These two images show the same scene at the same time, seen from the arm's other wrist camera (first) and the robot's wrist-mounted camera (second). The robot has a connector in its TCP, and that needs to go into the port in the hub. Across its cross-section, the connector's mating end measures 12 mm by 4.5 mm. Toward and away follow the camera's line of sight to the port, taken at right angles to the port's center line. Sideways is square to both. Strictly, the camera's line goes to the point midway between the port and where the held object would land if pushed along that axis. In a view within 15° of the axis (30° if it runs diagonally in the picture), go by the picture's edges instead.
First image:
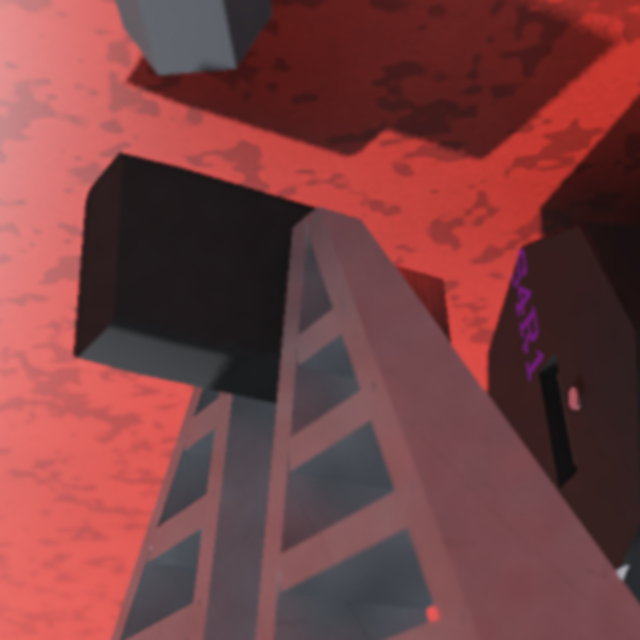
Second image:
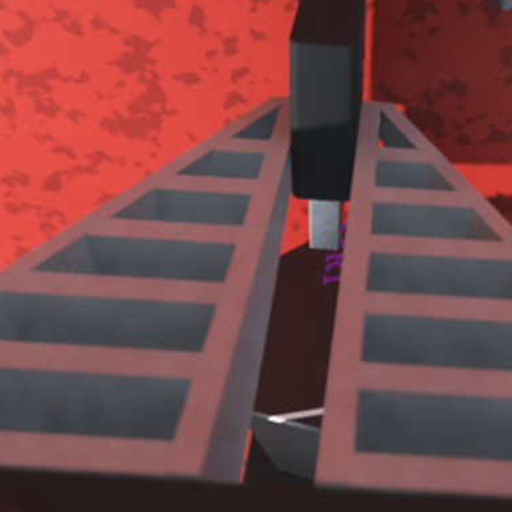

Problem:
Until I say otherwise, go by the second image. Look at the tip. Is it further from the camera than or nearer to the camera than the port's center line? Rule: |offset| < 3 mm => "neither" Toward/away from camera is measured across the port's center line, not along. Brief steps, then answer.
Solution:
The second image: tip at [328, 221], port at [348, 310]
The first image: tip at [438, 338], port at [557, 420]
Let g be the gap along the axis, d the offset away from the second image's camera, and s the offset to the right in the second image
s ≈ 3.3 mm
In the second image it looks 13.4 mm out along the axis: 0.71 g + 0.71 d - 0.01 s = 13.4
In the first image it looks -7.7 mm across the axis (down is positive): -0.68 d - 0.74 s = -7.7
Solving: g = 11.2 mm, d = 7.7 mm
=> Further

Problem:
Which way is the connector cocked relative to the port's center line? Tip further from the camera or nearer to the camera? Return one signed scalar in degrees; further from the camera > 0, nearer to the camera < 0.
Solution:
8
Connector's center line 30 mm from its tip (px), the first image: [172, 271]
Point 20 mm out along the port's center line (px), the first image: [361, 413]
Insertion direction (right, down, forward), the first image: [0.98, 0.08, 0.19]
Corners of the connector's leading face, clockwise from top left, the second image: [318, 195], [345, 197], [339, 250], [309, 248]
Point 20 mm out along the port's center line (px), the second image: [302, 219]
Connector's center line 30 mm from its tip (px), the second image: [329, 57]
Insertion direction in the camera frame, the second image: [0.30, 0.78, 0.55]
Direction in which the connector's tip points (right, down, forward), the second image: [-0.05, 0.82, 0.58]
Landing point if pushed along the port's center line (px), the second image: [352, 270]
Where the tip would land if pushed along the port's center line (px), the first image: [542, 343]
